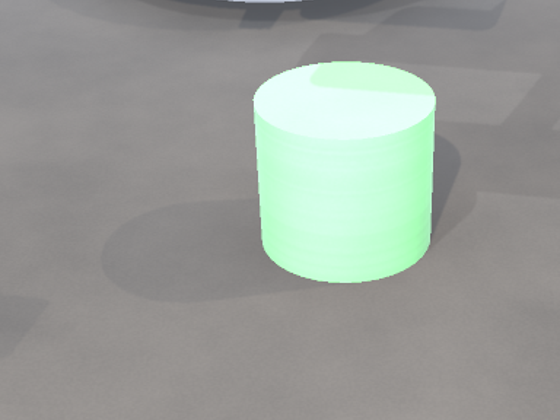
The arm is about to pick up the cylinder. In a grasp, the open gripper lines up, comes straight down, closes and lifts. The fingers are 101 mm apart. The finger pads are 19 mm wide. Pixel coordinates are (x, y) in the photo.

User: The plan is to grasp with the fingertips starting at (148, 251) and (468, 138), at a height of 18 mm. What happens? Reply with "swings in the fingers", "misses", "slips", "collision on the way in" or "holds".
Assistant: holds
